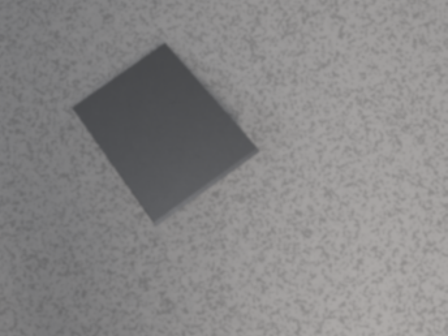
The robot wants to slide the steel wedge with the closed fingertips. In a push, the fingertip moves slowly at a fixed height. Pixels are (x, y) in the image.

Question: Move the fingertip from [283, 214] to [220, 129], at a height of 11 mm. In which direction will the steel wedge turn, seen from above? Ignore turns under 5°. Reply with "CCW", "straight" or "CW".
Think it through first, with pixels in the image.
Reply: In the image, it goes mostly up.
The center of mass is at [170, 144].
The push's line passes right of the center of mass.
Pushing up, right of the center of mass, turns it counterclockwise.
Answer: CCW
